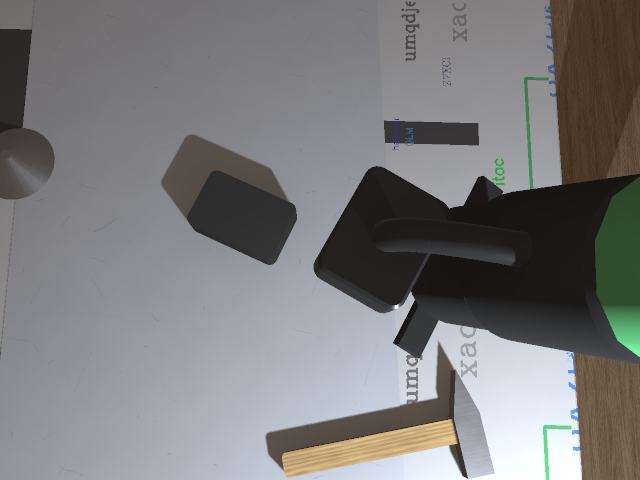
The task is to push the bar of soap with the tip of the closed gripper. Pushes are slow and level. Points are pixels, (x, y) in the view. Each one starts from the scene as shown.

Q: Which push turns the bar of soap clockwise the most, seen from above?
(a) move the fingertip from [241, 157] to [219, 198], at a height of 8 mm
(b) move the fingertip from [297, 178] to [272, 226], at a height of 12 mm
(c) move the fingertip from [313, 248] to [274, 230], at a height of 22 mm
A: (b)

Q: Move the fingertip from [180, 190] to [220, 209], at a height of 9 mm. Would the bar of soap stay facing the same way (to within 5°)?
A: Yes.

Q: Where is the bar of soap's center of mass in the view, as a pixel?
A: [243, 217]

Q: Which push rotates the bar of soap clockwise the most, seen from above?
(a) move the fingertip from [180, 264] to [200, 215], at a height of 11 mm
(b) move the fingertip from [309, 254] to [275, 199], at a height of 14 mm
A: (a)

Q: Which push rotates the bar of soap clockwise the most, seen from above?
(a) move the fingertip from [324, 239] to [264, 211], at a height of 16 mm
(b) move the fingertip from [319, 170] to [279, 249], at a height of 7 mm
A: (b)

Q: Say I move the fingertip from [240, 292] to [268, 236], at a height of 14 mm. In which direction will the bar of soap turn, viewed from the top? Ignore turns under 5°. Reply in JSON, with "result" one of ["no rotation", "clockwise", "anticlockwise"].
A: {"result": "anticlockwise"}

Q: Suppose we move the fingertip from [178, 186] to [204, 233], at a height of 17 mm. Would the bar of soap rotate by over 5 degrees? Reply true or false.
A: true

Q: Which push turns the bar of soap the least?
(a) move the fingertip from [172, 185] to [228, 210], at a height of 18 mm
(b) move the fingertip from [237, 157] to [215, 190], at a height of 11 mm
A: (a)
